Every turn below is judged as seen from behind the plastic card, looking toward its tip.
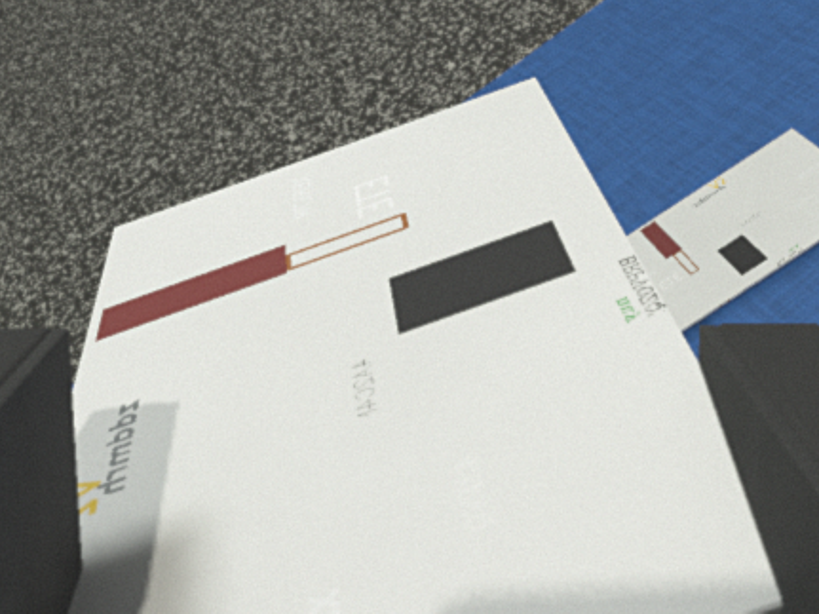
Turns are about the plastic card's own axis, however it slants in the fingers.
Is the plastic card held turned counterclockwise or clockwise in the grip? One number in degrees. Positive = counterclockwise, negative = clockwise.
19
